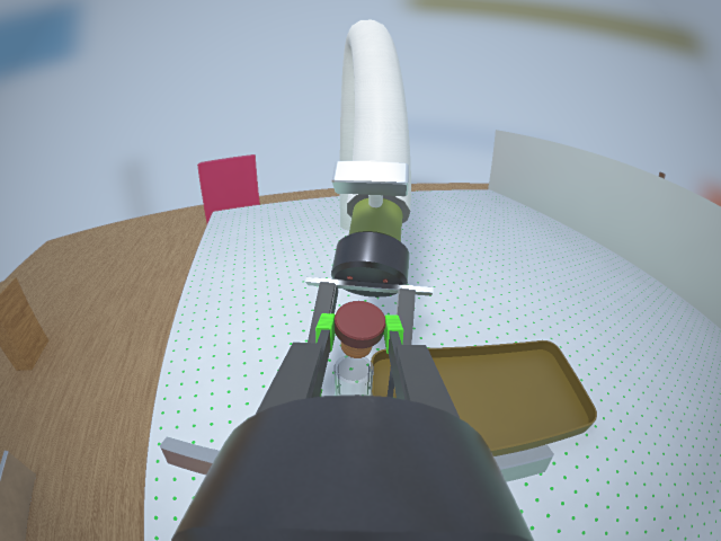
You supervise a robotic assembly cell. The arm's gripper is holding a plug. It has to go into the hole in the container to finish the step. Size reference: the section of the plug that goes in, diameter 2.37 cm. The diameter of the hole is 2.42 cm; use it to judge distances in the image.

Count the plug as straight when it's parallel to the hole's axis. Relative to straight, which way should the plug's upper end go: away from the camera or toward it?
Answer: Its upper end should go away from the camera.

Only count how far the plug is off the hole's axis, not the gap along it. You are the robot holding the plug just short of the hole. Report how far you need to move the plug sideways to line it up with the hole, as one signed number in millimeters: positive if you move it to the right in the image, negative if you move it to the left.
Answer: -1.9 mm

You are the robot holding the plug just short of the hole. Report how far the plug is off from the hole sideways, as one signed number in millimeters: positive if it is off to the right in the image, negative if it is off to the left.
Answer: +1.9 mm

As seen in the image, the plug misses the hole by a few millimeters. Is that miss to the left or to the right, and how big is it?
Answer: To the right, 1.9 mm

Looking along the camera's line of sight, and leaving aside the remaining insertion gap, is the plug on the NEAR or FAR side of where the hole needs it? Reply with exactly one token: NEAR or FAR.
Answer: FAR

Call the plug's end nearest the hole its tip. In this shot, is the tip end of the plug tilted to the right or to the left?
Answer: It's tilted to the left.

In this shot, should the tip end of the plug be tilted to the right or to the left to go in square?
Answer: It should be tilted to the right.

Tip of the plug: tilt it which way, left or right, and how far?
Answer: 5° to the right
